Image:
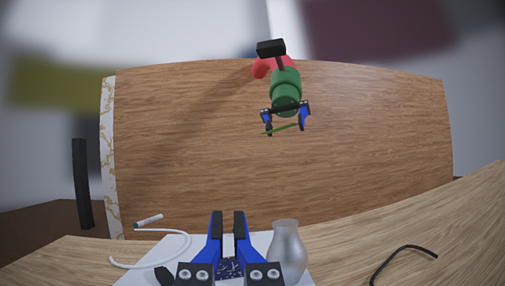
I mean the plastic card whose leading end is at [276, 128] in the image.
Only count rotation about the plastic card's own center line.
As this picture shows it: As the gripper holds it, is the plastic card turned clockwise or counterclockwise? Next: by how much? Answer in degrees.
8 degrees counterclockwise
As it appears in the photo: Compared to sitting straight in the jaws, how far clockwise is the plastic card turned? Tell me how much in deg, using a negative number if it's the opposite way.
-8
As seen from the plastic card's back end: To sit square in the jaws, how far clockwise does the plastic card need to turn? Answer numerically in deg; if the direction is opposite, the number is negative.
-8
